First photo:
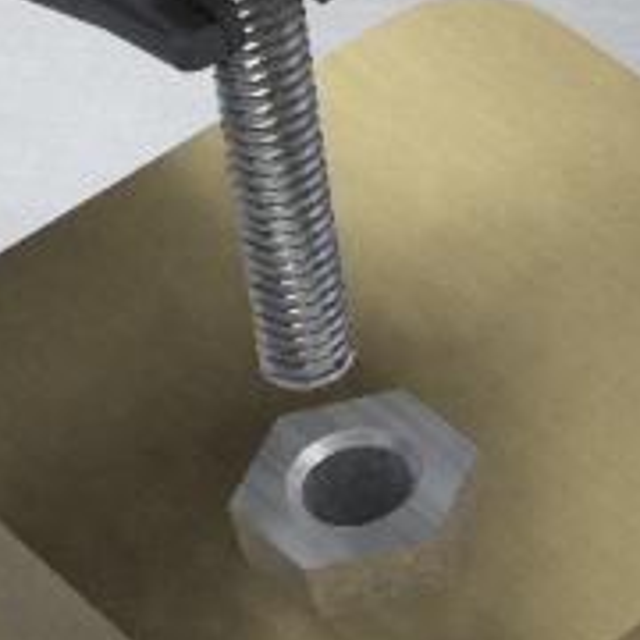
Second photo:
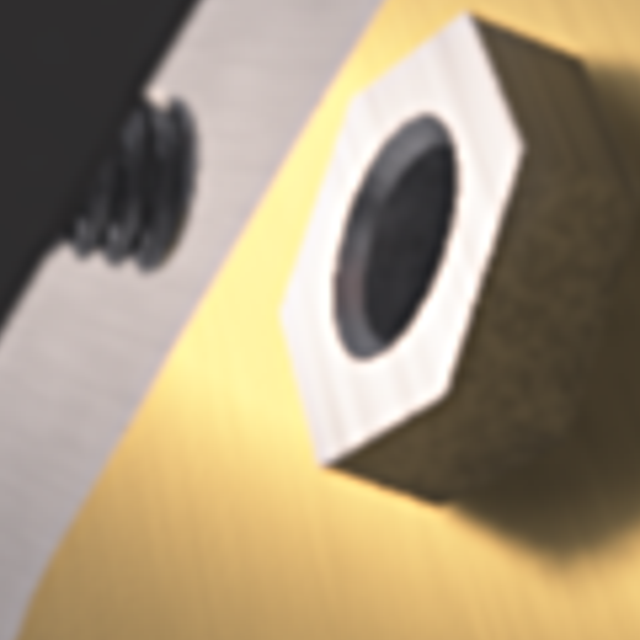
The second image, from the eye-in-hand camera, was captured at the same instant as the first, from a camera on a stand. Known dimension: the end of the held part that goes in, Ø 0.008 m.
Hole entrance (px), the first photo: [354, 476]
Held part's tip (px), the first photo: [307, 363]
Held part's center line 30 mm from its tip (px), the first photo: [261, 60]
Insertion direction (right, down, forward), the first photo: [0.05, 0.72, 0.69]
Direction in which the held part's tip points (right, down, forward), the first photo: [0.00, 0.81, 0.59]
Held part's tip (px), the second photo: [168, 185]
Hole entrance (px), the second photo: [393, 235]
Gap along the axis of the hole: 11.9 mm
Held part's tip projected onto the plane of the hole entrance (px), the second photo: [406, 274]
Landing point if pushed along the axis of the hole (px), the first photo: [334, 460]
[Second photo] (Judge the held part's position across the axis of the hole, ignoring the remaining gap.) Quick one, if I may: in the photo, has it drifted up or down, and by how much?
Down, 1.4 mm
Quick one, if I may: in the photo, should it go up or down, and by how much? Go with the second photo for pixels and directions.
Up, 1.4 mm
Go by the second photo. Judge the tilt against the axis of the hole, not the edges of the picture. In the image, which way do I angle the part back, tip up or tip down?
Tip down
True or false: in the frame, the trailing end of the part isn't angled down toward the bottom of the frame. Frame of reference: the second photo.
False
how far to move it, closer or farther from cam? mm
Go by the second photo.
farther, 2.5 mm
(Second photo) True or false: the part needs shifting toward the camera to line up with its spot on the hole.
False
